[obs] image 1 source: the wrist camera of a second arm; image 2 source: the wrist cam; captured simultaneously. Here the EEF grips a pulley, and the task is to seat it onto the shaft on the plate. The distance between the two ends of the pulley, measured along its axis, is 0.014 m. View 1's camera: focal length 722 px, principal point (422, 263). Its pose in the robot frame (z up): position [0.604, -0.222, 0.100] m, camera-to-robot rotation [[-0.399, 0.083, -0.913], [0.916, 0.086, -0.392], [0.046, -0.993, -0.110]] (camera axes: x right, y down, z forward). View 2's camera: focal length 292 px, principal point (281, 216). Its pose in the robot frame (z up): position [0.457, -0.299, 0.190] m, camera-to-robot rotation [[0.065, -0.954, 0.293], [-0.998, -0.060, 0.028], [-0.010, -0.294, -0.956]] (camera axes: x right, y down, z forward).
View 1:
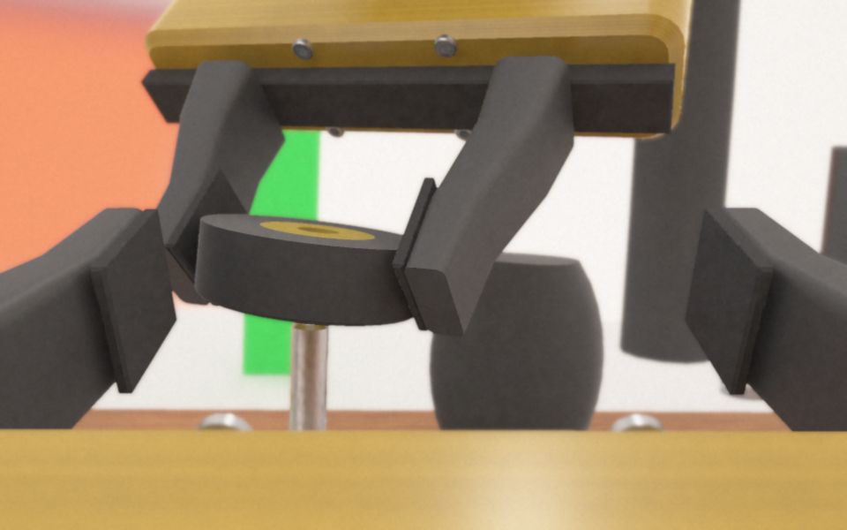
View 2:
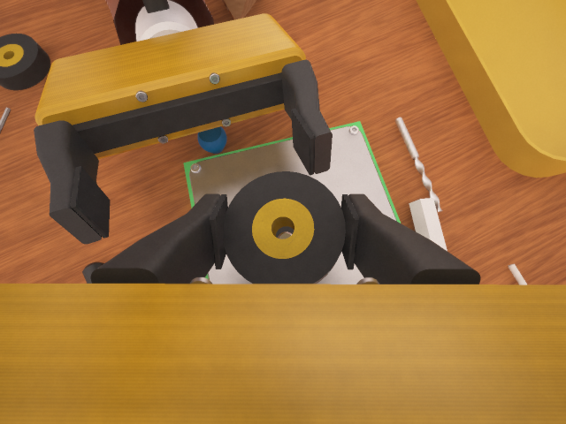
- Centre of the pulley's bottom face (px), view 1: (310, 299)
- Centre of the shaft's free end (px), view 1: (310, 322)
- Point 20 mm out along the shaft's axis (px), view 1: (313, 221)
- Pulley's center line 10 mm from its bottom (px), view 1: (316, 249)
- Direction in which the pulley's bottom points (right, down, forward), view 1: [-0.13, 0.98, 0.13]
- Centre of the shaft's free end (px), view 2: (285, 239)
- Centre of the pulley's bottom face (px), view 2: (285, 236)
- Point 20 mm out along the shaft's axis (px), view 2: (286, 227)
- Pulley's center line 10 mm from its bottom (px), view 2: (283, 230)
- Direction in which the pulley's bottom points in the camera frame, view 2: [0.10, 0.29, 0.95]
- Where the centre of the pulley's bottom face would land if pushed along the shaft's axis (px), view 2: (285, 238)
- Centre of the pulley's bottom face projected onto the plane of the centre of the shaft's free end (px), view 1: (309, 322)
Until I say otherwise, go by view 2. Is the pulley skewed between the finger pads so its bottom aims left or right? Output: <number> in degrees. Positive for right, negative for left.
5
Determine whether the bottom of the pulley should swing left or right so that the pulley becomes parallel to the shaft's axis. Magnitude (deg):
Left, 5°
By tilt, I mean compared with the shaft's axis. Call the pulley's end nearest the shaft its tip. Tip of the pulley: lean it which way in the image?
Left
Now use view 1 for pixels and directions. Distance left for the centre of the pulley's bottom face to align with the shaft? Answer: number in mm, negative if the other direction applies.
0
